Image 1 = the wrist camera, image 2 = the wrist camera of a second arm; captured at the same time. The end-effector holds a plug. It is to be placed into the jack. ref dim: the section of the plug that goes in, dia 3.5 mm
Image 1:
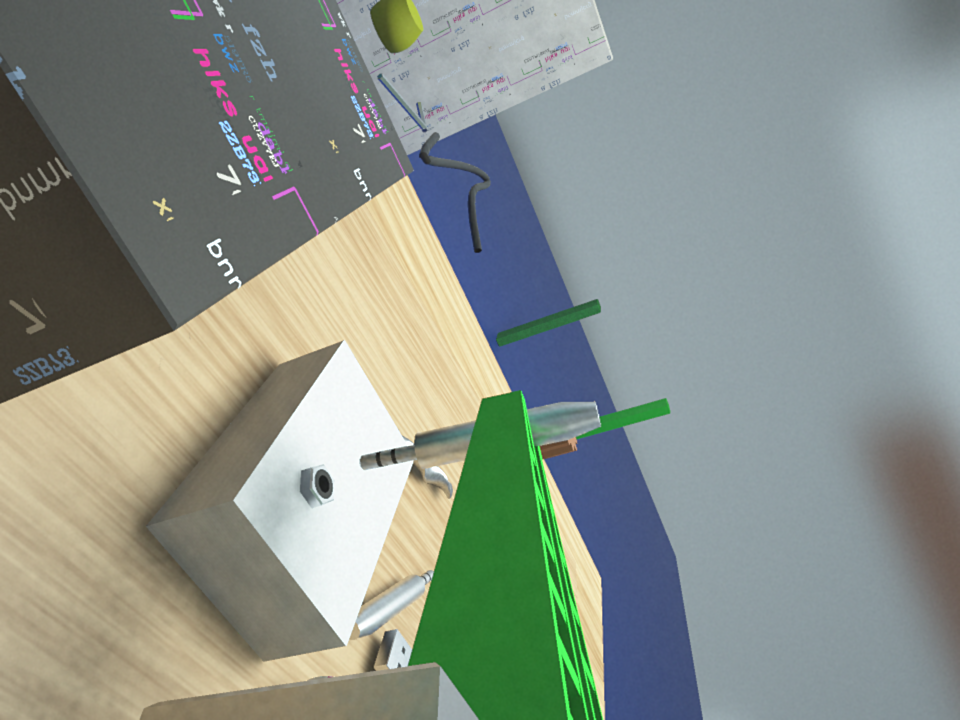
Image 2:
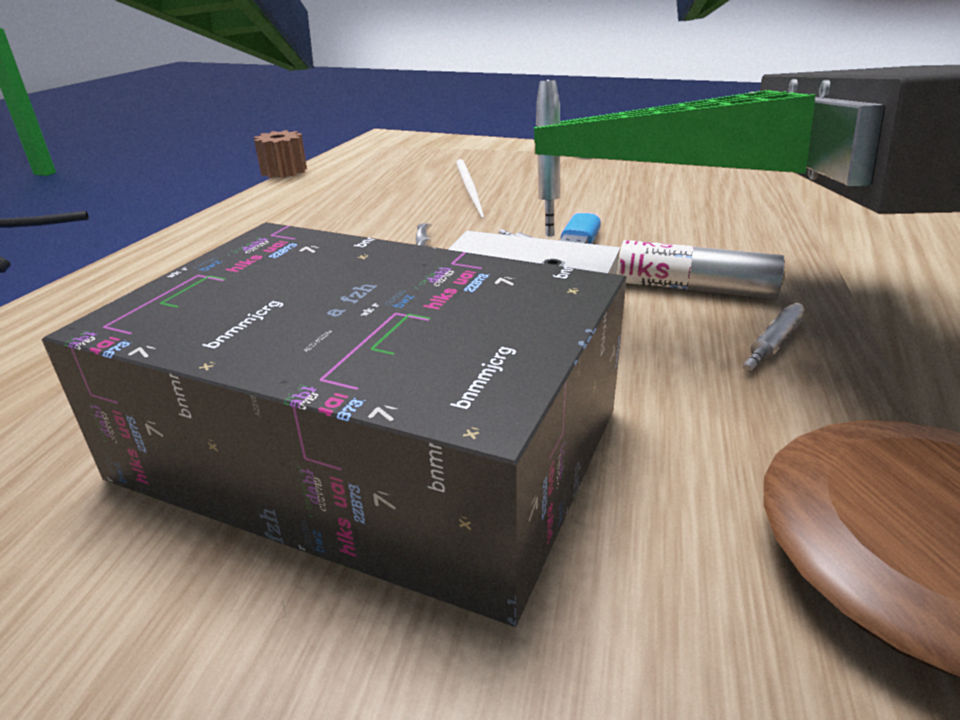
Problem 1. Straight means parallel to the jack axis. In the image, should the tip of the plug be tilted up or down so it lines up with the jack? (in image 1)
down
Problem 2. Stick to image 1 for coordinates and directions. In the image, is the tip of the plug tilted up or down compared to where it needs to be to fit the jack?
up
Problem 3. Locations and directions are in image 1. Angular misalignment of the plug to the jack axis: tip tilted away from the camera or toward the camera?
toward
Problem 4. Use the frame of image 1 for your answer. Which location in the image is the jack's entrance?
(323, 483)
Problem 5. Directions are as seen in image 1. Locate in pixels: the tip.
(361, 463)
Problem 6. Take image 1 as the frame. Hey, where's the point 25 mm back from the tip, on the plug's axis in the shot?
(468, 440)
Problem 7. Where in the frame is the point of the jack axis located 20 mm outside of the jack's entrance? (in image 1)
(399, 461)
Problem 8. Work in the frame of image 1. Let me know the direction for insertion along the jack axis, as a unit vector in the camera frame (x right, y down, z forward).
[-0.90, 0.30, 0.31]
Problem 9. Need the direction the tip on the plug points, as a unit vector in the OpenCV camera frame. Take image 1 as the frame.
[-0.96, 0.22, 0.18]
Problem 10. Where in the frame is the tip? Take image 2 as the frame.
(550, 236)
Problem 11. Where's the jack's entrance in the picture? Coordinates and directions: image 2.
(552, 262)
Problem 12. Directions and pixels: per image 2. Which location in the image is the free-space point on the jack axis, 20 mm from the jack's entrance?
(554, 211)
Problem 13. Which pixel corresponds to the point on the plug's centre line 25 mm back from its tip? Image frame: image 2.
(548, 166)
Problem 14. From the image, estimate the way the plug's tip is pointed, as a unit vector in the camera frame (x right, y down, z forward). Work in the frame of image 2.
[0.06, 0.92, 0.39]
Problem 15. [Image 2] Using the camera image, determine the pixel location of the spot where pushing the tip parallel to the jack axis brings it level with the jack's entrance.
(549, 264)
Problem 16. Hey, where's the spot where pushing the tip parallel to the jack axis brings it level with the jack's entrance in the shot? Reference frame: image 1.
(320, 475)
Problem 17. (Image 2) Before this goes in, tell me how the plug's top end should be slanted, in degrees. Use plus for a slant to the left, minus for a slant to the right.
-3°
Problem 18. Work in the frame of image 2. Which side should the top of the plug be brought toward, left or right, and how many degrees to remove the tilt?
Right, 3°
